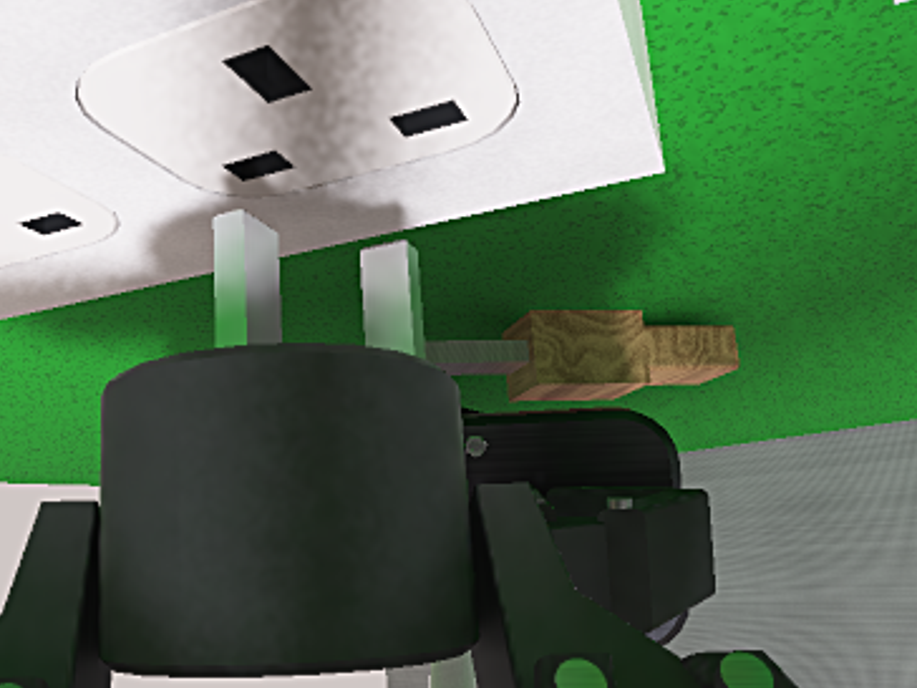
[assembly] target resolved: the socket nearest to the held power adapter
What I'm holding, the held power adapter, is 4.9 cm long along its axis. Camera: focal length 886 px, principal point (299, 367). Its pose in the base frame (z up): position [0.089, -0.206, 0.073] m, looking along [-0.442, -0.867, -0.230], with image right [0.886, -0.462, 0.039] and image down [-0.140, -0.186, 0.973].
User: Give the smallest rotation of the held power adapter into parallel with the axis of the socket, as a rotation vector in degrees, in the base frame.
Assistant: [0, 0, 0]

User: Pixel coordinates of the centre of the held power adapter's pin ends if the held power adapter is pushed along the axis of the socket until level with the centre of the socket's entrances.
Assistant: (275, 177)

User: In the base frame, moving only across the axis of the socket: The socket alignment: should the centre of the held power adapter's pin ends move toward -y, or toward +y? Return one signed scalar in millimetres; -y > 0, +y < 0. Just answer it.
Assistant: -13.2

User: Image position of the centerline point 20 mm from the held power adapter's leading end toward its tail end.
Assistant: (283, 399)

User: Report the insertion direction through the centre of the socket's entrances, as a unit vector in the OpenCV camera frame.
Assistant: [-0.04, -0.97, 0.23]

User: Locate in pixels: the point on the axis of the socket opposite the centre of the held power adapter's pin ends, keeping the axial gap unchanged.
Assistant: (305, 182)

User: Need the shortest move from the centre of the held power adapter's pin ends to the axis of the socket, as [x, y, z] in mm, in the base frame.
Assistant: [10.7, 13.2, 0.0]

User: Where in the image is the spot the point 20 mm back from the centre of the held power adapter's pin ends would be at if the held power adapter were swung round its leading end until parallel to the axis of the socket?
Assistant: (283, 399)

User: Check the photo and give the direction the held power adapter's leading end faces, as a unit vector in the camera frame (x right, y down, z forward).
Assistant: [-0.04, -0.97, 0.23]

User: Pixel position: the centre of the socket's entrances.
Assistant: (302, 108)

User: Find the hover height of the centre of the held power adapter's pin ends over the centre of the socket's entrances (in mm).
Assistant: 8.7

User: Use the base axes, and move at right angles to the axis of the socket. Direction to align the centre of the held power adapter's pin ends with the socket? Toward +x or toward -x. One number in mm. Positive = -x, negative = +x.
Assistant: -10.7

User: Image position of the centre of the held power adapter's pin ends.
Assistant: (277, 241)

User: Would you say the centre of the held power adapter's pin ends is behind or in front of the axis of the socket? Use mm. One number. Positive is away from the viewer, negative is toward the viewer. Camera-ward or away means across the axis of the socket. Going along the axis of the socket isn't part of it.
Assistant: 16.7

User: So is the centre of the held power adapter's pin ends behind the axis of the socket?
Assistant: Yes
